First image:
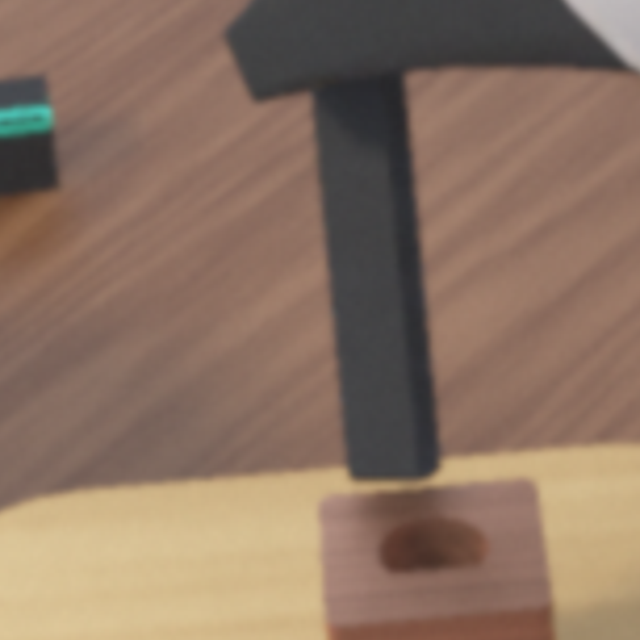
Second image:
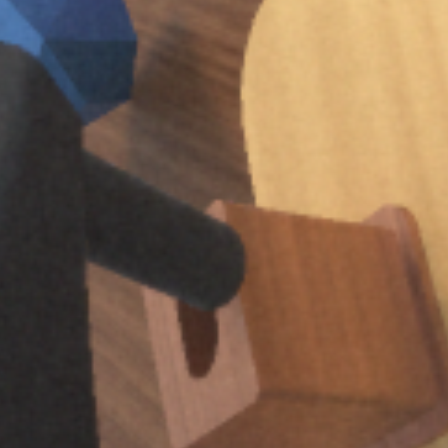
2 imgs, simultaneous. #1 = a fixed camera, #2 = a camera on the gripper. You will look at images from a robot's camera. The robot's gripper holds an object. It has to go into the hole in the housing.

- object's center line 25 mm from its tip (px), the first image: (364, 146)
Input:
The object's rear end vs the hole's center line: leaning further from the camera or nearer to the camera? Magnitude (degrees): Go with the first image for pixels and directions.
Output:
further, 24 degrees
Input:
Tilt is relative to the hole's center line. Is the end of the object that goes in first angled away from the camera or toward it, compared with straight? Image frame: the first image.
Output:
toward
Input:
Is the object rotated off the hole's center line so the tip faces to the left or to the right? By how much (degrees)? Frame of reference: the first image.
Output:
right, 1 degree
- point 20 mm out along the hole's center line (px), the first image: (414, 319)
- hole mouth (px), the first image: (433, 549)
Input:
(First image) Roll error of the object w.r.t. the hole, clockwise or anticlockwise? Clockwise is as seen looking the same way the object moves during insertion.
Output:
clockwise
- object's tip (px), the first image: (395, 478)
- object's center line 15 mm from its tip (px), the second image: (88, 207)
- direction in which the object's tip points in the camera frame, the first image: [0.09, 0.99, 0.09]
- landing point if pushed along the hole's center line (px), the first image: (396, 494)
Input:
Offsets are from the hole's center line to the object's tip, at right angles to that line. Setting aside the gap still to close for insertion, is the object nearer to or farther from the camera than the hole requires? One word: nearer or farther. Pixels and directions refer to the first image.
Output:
farther
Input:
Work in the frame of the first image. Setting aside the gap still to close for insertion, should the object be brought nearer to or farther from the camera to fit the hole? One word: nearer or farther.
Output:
nearer
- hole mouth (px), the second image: (194, 328)
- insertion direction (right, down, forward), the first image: [0.05, 0.87, 0.49]
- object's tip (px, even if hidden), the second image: (214, 266)
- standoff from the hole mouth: 1 mm
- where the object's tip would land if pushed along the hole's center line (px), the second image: (229, 268)
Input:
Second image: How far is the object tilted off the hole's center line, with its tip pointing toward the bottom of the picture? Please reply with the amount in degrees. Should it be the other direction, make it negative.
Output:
+10
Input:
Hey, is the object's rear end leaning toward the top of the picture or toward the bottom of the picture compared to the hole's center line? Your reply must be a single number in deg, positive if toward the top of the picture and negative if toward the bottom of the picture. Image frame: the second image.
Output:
+10
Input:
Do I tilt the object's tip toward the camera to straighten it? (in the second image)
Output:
Yes.
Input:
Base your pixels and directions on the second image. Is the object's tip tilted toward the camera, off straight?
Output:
No.
